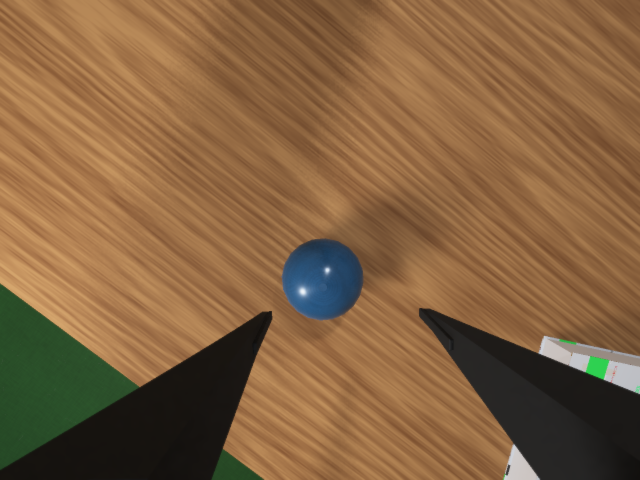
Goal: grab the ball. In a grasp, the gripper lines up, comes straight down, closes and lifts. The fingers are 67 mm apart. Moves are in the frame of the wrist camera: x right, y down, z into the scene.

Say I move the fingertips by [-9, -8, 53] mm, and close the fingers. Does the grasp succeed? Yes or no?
No

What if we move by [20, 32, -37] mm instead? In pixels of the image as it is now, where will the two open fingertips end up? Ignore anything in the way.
[314, 425] and [502, 421]

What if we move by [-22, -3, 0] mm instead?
[224, 307] and [370, 304]

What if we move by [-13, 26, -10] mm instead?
[239, 381] and [395, 378]

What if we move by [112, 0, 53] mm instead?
[470, 297] and [582, 295]

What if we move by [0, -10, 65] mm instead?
[285, 278] and [391, 275]

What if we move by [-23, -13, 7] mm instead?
[226, 285] and [367, 282]

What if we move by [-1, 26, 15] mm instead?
[273, 361] and [408, 359]
